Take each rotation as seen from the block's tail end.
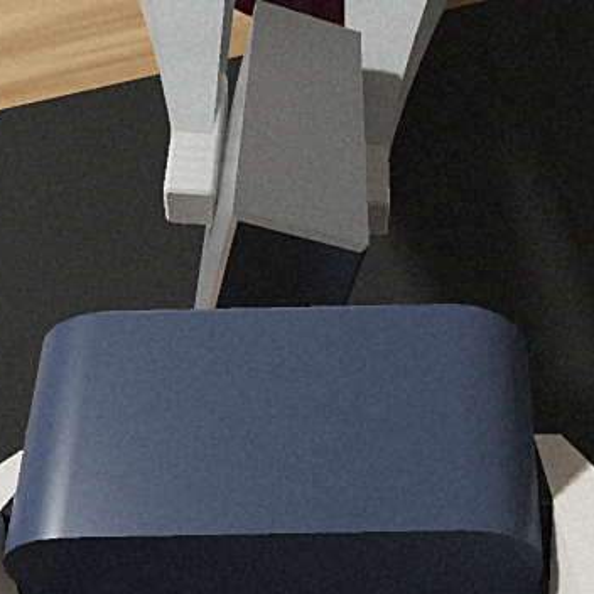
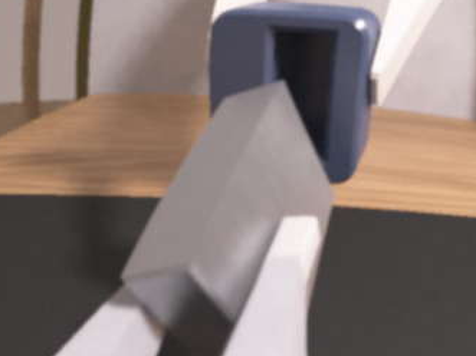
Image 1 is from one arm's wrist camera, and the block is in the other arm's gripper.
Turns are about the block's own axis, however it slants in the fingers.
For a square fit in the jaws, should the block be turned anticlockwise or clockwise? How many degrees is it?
13° clockwise
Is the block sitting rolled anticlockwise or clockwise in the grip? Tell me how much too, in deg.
13° anticlockwise
